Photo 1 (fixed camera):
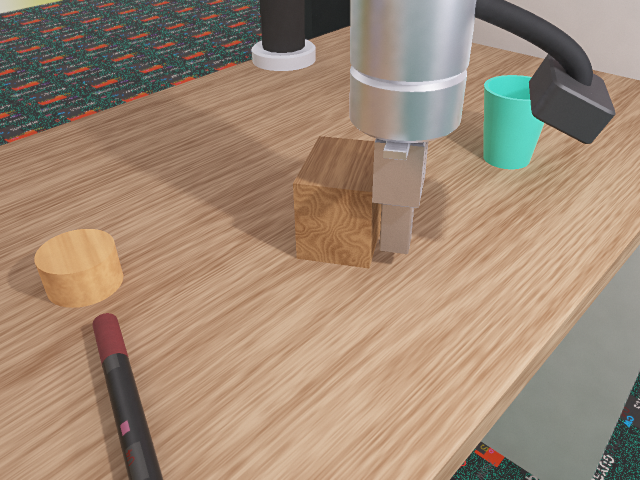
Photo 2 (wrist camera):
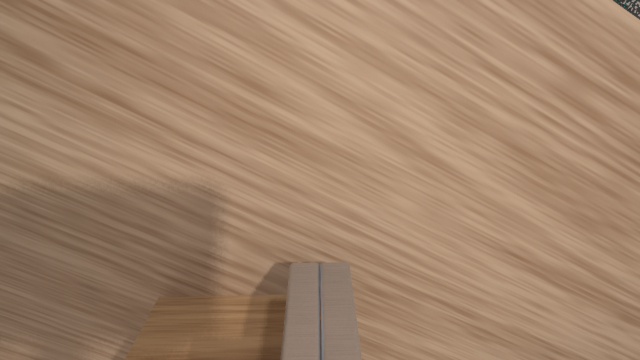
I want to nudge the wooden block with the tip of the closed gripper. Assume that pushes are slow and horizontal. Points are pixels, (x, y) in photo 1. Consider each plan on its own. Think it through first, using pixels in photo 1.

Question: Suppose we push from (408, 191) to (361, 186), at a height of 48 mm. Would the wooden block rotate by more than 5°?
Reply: Center of mass: (343, 199)
The line of the push goes through the center of mass.
That leaves almost no lever to turn it.
Answer: No

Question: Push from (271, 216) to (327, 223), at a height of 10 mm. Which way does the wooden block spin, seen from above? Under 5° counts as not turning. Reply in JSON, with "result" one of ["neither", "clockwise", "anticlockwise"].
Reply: Center of mass: (343, 199)
The line of the push goes through the center of mass.
That leaves almost no lever to turn it.
Answer: {"result": "neither"}

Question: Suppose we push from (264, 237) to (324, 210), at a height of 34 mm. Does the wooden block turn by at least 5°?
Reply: Center of mass: (343, 199)
Looking along the push, its line passes 2 mm right of the center of mass.
That leaves almost no lever to turn it.
Answer: No.

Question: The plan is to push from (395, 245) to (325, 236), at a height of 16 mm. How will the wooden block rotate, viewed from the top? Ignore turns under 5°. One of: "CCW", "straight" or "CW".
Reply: Center of mass: (343, 199)
Looking along the push, its line passes 27 mm left of the center of mass.
Pushing on the left turns it clockwise.
Answer: CW

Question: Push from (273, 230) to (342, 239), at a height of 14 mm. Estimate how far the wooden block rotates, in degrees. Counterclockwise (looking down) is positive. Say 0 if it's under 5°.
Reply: Center of mass: (343, 199)
Looking along the push, its line passes 26 mm right of the center of mass.
Pushing on the right turns it counterclockwise.
Answer: 24

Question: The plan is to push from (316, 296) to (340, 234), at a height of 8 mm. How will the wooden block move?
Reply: Center of mass: (343, 199)
The line of the push goes through the center of mass.
That leaves almost no lever to turn it.
Answer: It slides along with almost no turn.
